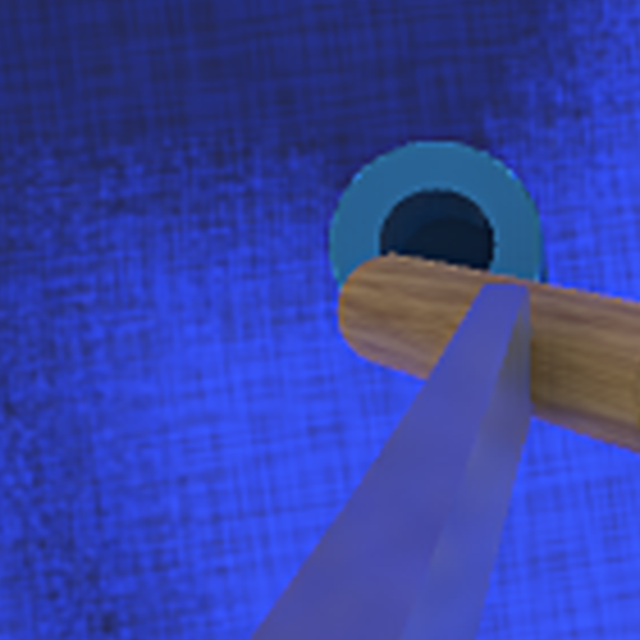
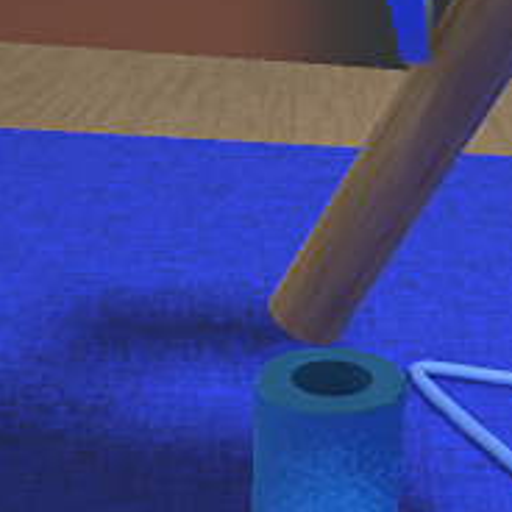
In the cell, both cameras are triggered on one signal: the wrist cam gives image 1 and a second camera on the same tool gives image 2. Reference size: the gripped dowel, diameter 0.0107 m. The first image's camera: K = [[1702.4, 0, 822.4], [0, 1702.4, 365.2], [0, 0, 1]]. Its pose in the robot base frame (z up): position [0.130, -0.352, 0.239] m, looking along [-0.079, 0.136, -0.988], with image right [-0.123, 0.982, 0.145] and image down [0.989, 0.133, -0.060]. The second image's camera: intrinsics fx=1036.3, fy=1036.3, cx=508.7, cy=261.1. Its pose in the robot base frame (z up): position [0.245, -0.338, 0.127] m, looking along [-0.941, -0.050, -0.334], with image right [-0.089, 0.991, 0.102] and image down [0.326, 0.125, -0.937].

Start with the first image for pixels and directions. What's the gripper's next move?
Tilt the gripped dowel's rear end 26 deg left and 10 deg toward the top of the picture, pivoting on its tip. Shift the gripped dowel 3 mm right and 8 mm toward the top of the picture. Then guide it straight in.
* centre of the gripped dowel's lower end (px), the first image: [391, 309]
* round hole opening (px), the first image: [437, 244]
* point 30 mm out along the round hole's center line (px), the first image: [410, 200]
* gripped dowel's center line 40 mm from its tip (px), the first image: [575, 359]
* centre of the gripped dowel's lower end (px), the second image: [304, 317]
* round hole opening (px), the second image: [332, 377]
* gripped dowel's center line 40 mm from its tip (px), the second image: [455, 80]
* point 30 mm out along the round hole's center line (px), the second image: [341, 182]
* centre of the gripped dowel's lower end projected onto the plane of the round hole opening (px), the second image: [301, 401]
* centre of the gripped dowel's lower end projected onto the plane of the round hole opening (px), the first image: [404, 321]
